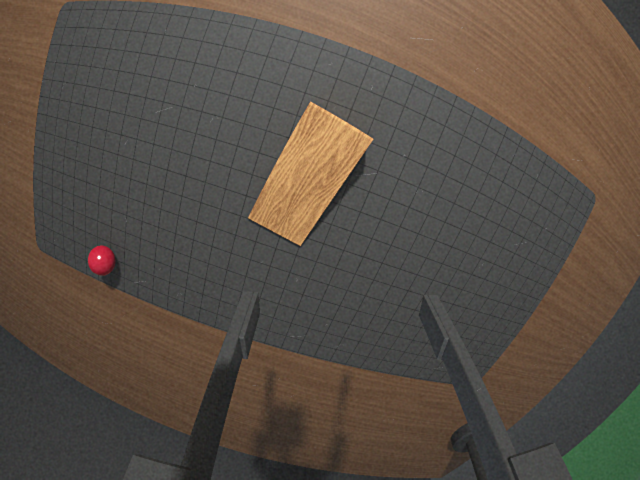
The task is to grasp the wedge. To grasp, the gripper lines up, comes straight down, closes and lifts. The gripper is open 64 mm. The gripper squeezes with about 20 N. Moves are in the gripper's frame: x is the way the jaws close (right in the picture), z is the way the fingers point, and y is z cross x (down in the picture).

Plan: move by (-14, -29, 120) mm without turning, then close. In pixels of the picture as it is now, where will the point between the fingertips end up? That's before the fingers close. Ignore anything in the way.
(314, 169)

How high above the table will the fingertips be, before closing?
20 mm

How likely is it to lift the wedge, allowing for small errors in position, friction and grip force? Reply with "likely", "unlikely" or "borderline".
unlikely

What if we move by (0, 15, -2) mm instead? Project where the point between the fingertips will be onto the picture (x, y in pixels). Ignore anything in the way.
(339, 338)

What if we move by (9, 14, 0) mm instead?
(361, 331)

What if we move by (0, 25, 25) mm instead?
(335, 317)

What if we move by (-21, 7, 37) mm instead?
(293, 272)
